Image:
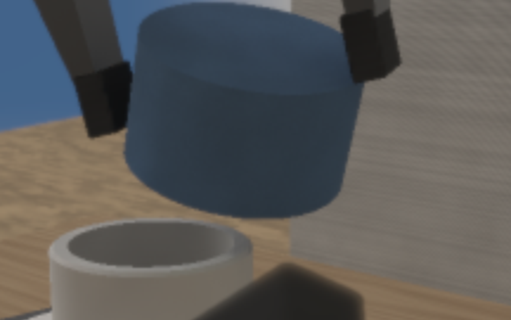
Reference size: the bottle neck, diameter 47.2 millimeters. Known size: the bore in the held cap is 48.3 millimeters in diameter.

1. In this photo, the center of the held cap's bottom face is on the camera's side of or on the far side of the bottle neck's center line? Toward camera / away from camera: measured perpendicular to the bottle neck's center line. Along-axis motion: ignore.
far side

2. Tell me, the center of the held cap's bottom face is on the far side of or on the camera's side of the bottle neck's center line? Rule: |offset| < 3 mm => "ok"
far side

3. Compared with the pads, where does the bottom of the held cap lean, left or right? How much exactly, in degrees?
left, 26 degrees

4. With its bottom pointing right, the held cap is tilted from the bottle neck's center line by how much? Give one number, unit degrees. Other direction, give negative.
-9

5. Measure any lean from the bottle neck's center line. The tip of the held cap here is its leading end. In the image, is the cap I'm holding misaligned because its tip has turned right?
No

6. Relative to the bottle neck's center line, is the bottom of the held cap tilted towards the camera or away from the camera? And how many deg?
away, 15 degrees

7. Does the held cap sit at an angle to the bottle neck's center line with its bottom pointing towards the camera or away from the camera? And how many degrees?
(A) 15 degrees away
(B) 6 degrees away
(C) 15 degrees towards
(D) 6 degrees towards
A

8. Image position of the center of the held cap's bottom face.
(233, 164)

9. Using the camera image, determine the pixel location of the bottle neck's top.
(151, 242)

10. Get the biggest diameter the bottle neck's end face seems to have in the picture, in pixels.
196 px

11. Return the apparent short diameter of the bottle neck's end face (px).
54 px

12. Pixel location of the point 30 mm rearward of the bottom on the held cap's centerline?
(253, 46)

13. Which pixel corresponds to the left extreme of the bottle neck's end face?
(53, 244)

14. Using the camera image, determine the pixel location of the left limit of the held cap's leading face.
(123, 151)

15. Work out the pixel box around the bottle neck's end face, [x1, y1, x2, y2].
[53, 218, 248, 271]

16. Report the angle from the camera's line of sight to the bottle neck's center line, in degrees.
74 degrees

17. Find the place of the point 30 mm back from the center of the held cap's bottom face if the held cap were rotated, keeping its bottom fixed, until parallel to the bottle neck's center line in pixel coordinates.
(232, 36)

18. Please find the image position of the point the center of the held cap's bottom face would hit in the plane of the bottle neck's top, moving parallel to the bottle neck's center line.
(233, 226)

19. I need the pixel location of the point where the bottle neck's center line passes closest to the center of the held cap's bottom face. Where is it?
(149, 177)
